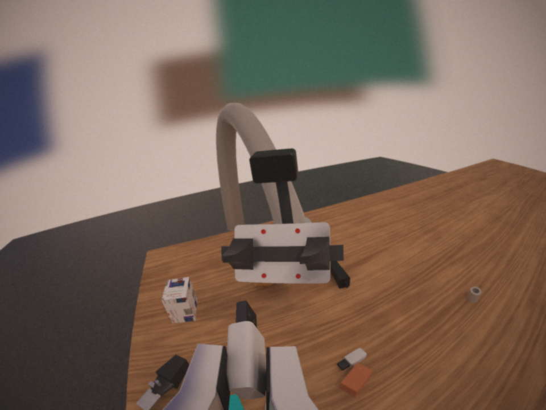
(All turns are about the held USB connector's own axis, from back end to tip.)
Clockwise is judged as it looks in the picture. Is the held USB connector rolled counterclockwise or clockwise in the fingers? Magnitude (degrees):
counterclockwise, 19°
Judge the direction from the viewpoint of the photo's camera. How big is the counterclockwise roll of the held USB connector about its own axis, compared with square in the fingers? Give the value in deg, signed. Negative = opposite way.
19
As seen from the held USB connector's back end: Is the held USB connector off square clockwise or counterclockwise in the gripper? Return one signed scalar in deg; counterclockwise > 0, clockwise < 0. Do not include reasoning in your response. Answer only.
19
